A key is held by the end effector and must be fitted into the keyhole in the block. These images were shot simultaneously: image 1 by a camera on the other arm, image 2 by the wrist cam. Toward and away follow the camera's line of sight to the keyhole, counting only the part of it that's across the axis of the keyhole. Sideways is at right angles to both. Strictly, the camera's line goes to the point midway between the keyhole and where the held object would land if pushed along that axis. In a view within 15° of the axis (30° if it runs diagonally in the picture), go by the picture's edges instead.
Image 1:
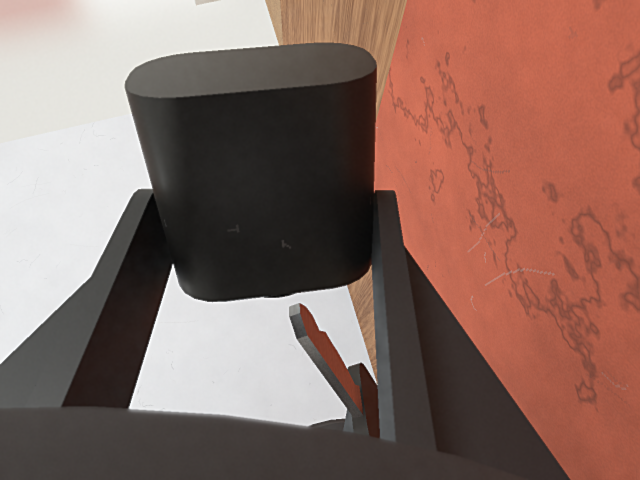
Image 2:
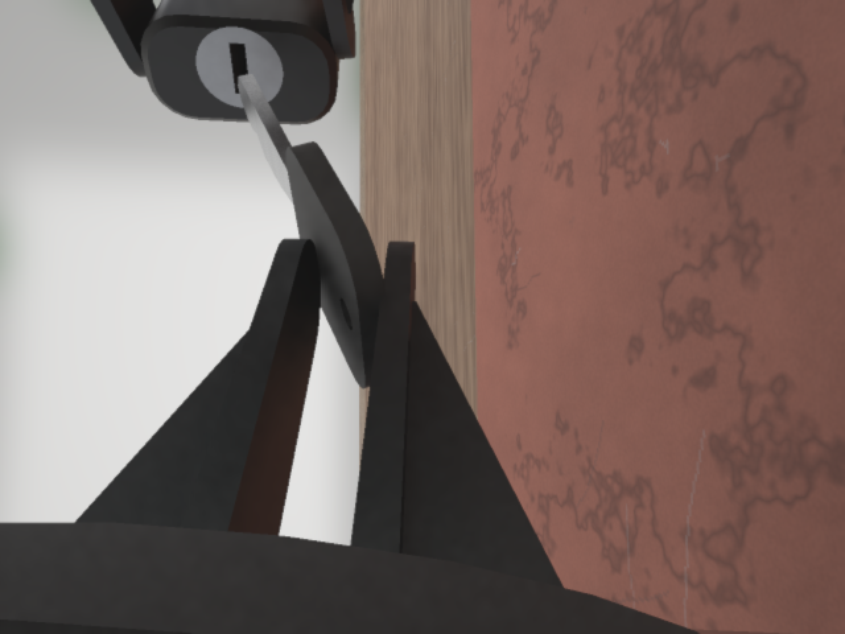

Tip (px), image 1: [294, 309]
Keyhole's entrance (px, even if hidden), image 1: [276, 269]
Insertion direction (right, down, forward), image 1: [-0.04, -0.81, -0.59]
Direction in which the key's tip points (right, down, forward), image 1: [-0.40, -0.71, -0.58]
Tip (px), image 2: [246, 91]
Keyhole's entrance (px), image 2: [240, 69]
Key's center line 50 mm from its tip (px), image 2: [351, 295]
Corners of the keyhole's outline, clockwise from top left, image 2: [228, 42], [244, 43], [250, 94], [235, 93]
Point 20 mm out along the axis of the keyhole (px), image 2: [221, 131]
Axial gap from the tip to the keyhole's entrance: 9.3 mm
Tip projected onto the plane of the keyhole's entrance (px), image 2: [253, 64]
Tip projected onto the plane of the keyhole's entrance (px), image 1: [290, 271]
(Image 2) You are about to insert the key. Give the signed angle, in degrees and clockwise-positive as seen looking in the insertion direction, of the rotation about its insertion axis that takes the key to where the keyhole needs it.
+5°
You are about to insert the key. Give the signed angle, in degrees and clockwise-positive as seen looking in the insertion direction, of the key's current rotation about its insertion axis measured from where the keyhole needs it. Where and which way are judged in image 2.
-5°
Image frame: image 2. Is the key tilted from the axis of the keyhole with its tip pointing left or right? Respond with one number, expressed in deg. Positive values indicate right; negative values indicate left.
-20
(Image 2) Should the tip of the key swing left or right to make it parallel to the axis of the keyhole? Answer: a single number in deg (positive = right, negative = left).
20
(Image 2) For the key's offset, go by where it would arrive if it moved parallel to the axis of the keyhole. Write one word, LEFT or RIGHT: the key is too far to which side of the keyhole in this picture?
RIGHT
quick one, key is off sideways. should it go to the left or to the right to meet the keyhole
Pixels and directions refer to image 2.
to the left
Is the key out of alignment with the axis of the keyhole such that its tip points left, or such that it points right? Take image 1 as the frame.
Left
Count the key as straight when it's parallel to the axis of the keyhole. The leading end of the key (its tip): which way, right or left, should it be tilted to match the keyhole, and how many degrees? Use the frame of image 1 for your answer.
Right, 22°
